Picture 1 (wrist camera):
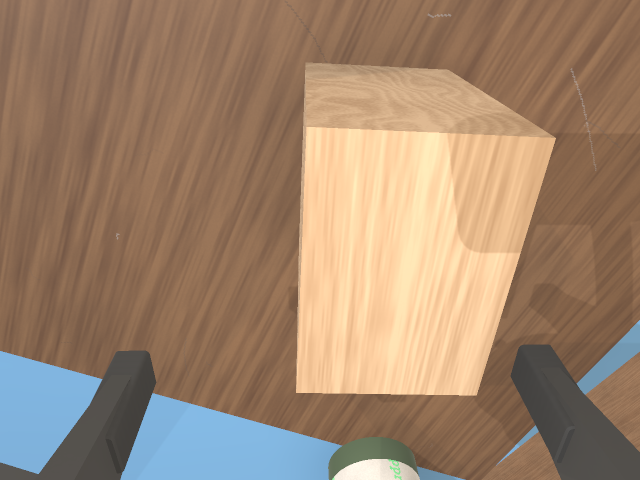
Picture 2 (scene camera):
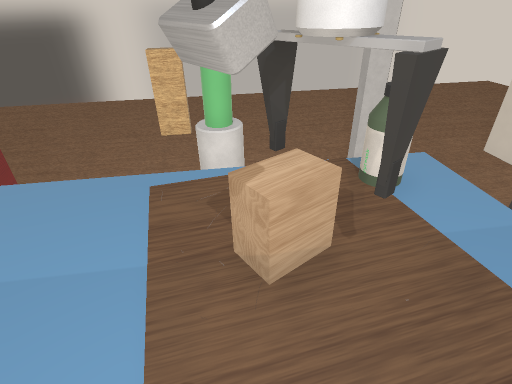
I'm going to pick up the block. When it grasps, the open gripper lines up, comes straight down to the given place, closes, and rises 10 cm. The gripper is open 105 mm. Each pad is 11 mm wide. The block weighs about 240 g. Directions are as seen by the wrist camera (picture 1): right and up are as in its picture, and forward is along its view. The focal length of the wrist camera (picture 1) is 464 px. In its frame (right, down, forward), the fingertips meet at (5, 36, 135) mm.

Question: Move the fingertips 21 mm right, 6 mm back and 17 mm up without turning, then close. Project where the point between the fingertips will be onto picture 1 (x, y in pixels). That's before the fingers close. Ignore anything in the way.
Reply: (410, 309)

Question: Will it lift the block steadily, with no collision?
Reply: Yes
